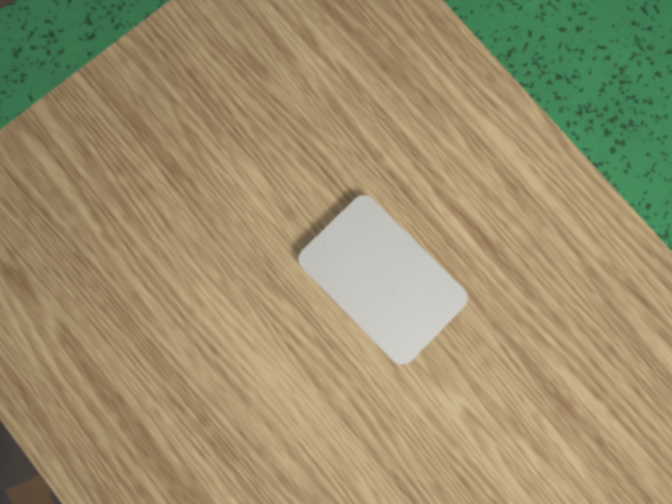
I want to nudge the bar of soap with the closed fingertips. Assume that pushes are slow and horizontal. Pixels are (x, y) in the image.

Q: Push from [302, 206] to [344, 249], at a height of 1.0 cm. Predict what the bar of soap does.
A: It slides along with almost no turn.
